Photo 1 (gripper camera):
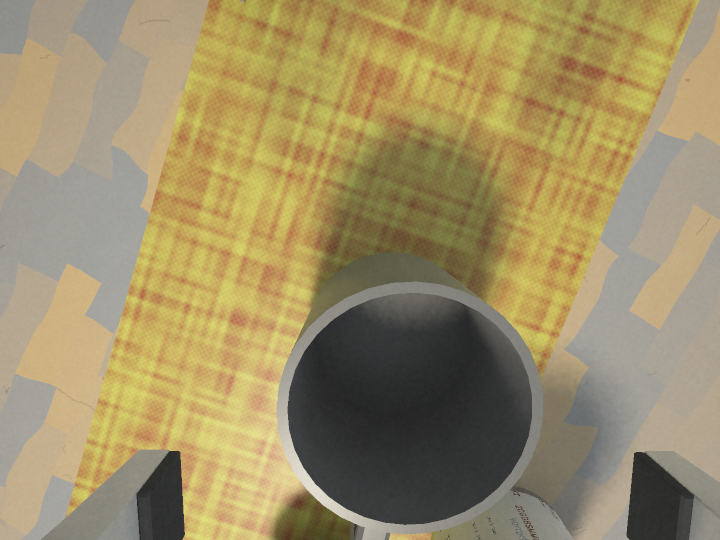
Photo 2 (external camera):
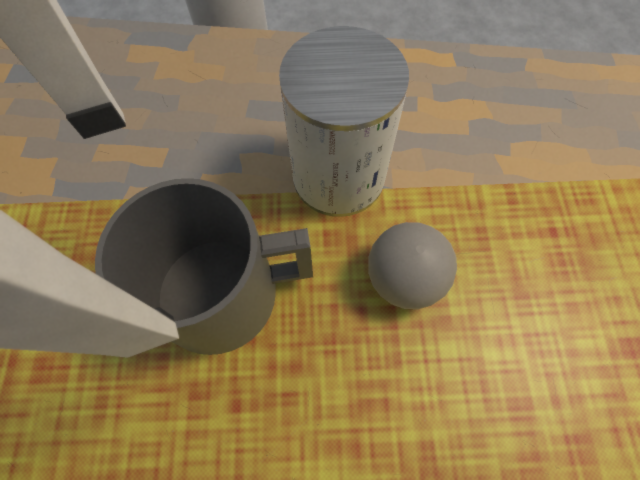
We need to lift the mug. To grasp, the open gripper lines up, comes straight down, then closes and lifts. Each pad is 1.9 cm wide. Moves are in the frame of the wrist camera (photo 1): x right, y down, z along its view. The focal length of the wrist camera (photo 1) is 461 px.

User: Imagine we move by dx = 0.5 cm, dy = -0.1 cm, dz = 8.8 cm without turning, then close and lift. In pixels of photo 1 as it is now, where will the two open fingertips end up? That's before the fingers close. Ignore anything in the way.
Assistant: (281, 385) and (514, 385)

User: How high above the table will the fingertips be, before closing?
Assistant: 5.2 cm

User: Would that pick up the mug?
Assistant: Yes.

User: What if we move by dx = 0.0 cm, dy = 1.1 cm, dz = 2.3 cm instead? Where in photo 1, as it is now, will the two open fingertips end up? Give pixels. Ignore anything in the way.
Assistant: (217, 491) and (577, 492)
